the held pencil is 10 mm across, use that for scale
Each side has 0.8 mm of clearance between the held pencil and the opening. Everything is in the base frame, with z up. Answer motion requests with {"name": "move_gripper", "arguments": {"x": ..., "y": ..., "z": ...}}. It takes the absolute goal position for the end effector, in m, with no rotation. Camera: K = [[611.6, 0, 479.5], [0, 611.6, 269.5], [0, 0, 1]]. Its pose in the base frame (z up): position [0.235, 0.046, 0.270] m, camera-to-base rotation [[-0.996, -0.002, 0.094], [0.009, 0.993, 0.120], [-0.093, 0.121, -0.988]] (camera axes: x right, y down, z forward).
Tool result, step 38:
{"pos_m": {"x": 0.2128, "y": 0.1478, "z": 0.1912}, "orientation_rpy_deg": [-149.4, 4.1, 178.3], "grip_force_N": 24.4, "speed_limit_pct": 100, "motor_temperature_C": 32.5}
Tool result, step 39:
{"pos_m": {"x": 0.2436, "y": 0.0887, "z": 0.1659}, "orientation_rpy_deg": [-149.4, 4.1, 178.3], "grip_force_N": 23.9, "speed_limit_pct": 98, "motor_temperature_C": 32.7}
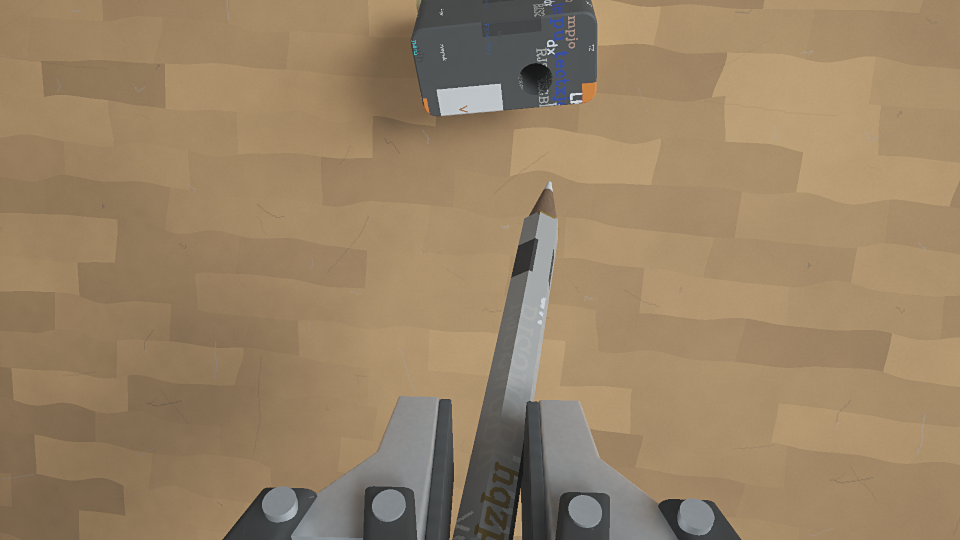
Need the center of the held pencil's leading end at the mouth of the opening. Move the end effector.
{"name": "move_gripper", "arguments": {"x": 0.2478, "y": 0.0528, "z": 0.1260}}

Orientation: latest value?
[-149.4, 4.1, 178.3]

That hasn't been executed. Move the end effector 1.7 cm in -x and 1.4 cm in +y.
{"name": "move_gripper", "arguments": {"x": 0.2266, "y": 0.1027, "z": 0.1659}}

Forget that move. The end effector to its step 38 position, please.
{"name": "move_gripper", "arguments": {"x": 0.2128, "y": 0.1478, "z": 0.1912}}
